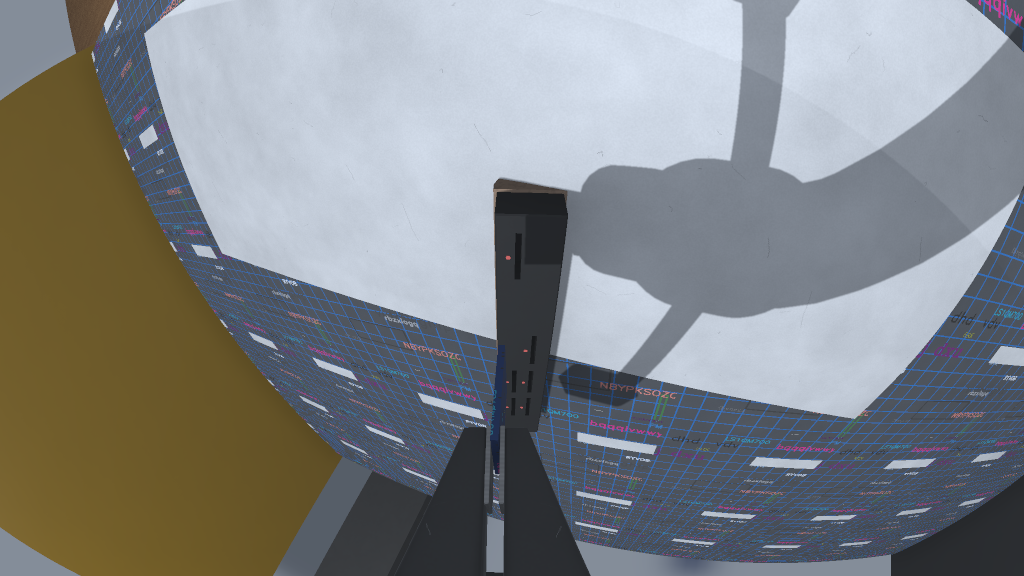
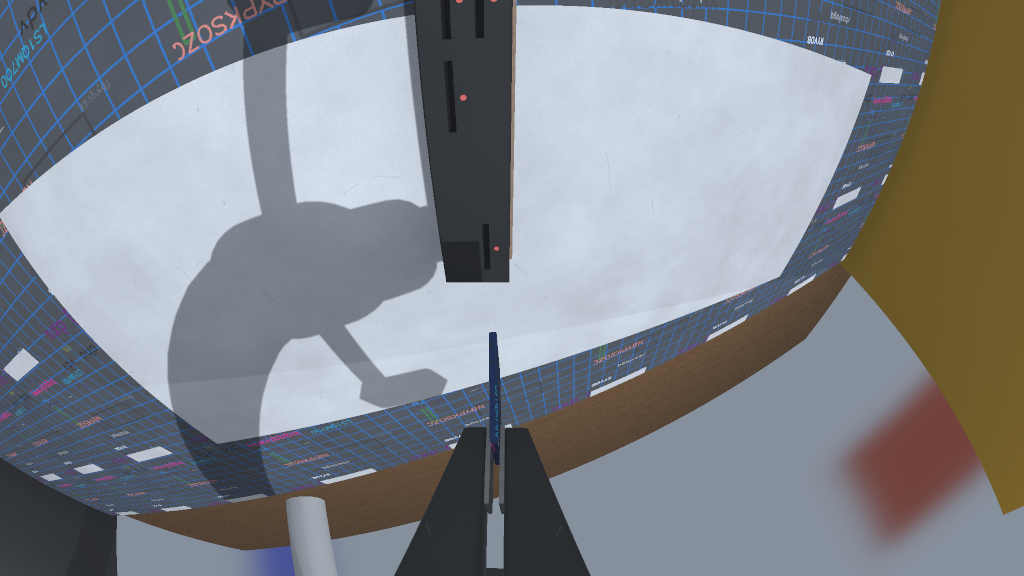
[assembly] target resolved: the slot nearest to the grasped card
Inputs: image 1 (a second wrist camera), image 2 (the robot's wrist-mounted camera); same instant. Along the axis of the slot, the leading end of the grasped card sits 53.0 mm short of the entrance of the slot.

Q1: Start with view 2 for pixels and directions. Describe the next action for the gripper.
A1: Swing the grasped card's back end 3° toward the camera, pivoting on its leading end. Shift the grasped card 4.4 mm left and 3.8 mm away from the camera. Then slide it straight in.
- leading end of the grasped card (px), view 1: (502, 368)
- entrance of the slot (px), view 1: (518, 257)
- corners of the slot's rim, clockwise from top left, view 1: (515, 233), (522, 233), (520, 279), (514, 279)
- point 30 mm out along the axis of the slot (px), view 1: (517, 310)
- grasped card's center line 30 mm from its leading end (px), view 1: (496, 452)
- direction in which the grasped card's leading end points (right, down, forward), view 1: [0.04, -0.64, 0.77]
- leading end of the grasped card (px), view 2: (495, 353)
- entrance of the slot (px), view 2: (486, 248)
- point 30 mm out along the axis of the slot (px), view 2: (483, 303)
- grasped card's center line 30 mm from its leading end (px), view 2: (496, 448)
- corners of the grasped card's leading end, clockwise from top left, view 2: (489, 331), (496, 331), (500, 371), (493, 371)
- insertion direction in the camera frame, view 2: [-0.01, -0.73, 0.69]
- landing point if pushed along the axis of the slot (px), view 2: (497, 241)
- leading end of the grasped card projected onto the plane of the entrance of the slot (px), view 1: (507, 263)
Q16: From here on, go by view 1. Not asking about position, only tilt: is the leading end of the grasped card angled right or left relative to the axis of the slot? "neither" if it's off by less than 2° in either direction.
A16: neither
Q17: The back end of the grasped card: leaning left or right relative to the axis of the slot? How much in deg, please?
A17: left, 1°
